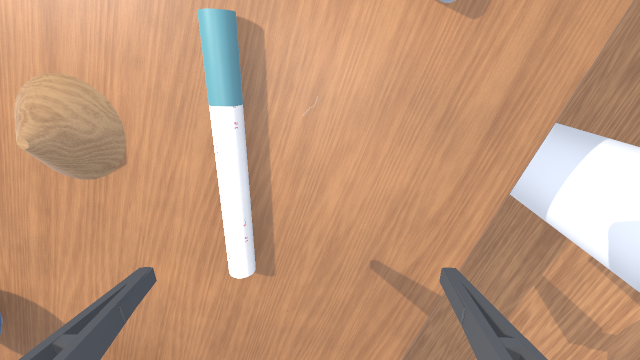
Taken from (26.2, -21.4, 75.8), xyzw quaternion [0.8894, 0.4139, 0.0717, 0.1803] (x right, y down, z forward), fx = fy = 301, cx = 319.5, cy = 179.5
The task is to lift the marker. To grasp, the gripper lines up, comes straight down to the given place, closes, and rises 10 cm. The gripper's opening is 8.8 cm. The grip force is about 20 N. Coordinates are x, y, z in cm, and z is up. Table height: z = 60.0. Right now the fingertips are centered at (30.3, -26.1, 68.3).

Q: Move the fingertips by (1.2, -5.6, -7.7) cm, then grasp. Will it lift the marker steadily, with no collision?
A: Yes.
